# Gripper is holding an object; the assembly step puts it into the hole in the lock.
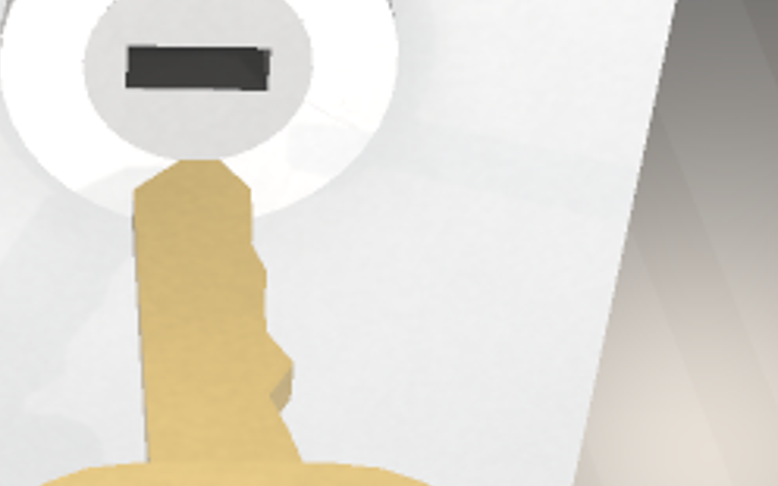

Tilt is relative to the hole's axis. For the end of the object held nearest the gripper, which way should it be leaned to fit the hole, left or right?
left

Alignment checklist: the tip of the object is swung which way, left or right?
left

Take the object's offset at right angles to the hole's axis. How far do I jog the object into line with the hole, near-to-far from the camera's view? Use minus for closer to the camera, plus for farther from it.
-3.6 mm
